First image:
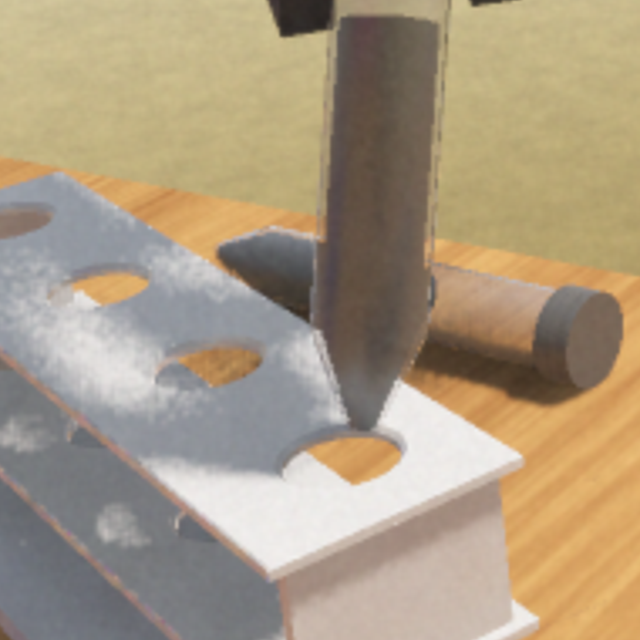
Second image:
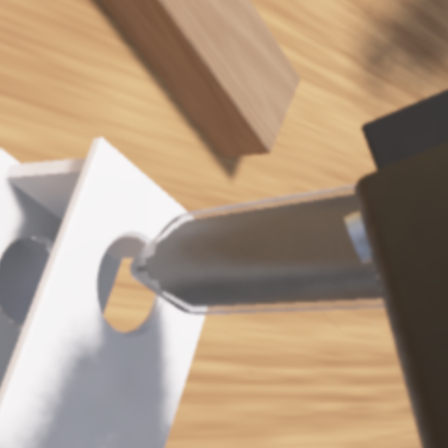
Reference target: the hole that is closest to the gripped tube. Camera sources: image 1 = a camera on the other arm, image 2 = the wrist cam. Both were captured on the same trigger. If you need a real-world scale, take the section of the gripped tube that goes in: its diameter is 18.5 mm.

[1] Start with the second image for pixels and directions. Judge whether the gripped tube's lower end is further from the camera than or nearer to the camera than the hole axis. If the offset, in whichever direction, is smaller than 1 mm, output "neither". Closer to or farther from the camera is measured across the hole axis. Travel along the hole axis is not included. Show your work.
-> The second image: tip at (139, 269), hole at (133, 284)
The first image: tip at (362, 431), hole at (341, 455)
Let g be the gap along the axis, d the offset away from the second image's camera, and s the offset downward in the second image
s ≈ -2.9 mm
In the second image it looks 1.1 mm out along the axis: 0.75 g + 0.67 d + 0.01 s = 1.1
In the first image it looks 3.1 mm out along the axis: 0.88 g - 0.37 d + 0.29 s = 3.1
Solving: g = 3.5 mm, d = -2.3 mm
So: nearer
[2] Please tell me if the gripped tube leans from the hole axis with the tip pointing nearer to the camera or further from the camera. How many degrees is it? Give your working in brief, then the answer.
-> If it were straight, the gripped tube would be seen about 49° from end-on
It's seen about 37° from end-on
Its rear end leans 49 - 37 = 12° nearer to the camera, so its tip points further from the camera
So: further, 12°
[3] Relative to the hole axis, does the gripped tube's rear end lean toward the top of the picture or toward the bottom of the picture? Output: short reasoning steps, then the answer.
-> Tip at (139, 269)
30 mm back along its center line: (246, 258)
If it were straight, that would be at (269, 270)
The difference has a component of 11.8 px toward the top of the picture
At about 5.88 px/mm, that's 11.8 / 5.88 = 2.0 mm
Its rear end leans asin(2.0 / 30) = 4° that way, so its tip points toward the bottom of the picture
So: up
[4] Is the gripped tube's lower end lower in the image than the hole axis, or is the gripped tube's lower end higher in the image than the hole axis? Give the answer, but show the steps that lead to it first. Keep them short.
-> Tip at (139, 269), hole at (133, 284)
Gap along the axis ≈ 3.5 mm
Pushed straight in, it lands at (125, 268)
Its miss has a component of 15.0 px toward the top of the picture
Scale that way ≈ 5.12 px/mm
Offset = 15.0 / 5.12 = 2.9 mm
So: higher
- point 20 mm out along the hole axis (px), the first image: (326, 340)
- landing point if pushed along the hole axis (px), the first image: (364, 451)
